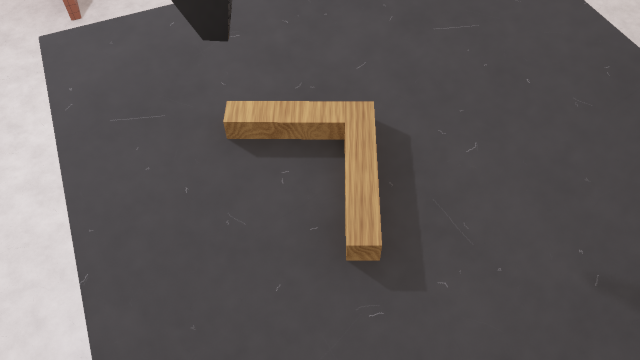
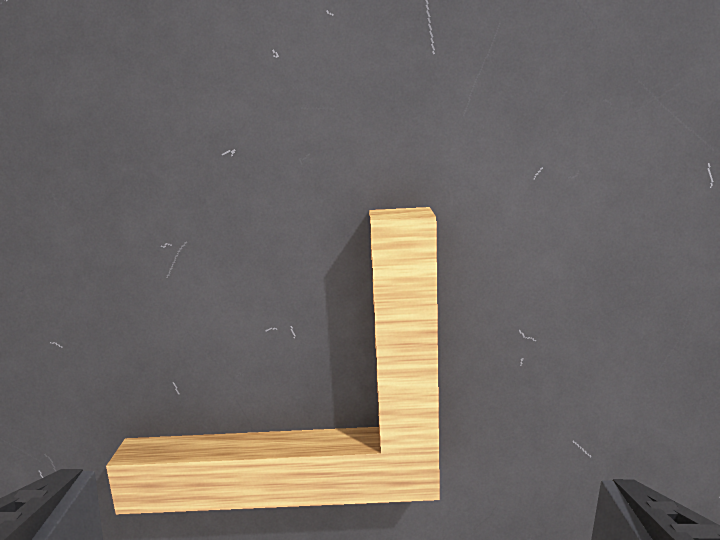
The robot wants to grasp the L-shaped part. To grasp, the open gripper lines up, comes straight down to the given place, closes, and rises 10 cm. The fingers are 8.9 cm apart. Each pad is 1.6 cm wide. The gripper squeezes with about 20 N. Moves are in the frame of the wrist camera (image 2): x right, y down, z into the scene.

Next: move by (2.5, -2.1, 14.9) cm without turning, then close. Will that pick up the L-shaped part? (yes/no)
yes
